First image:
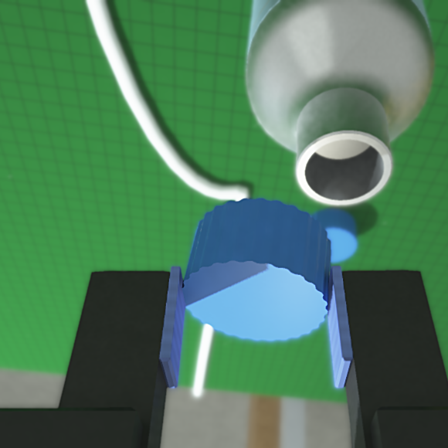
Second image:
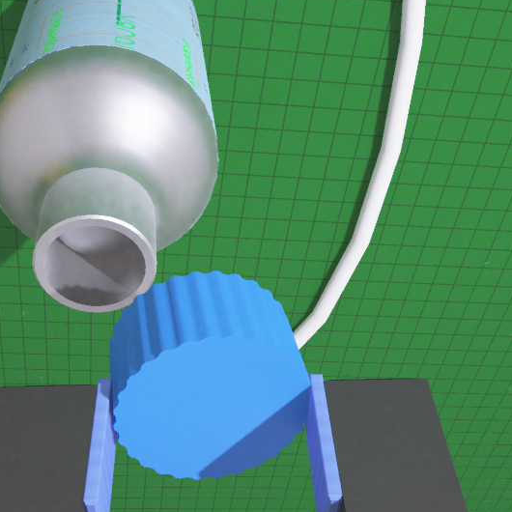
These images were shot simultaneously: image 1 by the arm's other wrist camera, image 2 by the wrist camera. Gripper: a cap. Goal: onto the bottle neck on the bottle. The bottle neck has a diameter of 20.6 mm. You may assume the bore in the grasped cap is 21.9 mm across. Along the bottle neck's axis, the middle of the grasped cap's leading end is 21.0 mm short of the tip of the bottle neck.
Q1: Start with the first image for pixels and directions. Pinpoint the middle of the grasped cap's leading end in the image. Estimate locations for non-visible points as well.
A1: (263, 245)

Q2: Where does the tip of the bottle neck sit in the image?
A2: (343, 171)

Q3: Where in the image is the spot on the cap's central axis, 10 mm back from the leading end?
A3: (256, 288)

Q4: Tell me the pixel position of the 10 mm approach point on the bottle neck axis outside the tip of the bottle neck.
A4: (345, 205)

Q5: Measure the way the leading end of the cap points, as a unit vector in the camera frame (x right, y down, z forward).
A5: [0.13, -0.83, 0.54]

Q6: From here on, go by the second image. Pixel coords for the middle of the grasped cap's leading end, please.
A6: (200, 345)

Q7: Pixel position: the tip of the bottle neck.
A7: (94, 267)

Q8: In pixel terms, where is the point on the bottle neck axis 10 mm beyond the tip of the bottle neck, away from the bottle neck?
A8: (91, 306)

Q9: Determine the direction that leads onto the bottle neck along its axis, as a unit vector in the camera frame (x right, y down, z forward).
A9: [-0.07, -0.64, 0.77]

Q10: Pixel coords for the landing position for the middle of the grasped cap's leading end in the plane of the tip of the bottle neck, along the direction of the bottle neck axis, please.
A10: (192, 258)

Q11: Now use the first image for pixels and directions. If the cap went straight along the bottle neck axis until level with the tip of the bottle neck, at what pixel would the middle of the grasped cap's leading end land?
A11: (267, 172)

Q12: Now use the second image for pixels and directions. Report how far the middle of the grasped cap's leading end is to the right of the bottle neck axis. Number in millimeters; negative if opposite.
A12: 16.3

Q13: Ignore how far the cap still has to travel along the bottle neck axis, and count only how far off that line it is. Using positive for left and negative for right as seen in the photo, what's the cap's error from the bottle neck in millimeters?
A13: -16.3 mm

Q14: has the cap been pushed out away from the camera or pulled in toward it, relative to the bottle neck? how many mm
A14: pulled in toward the camera, 1.9 mm

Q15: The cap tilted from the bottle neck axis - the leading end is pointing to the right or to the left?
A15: left

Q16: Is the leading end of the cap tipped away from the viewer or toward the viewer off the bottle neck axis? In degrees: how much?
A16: away, 3 deg

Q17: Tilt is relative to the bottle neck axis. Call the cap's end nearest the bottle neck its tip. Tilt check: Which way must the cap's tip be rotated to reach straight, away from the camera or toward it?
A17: The tip must be rotated 3° toward the camera.
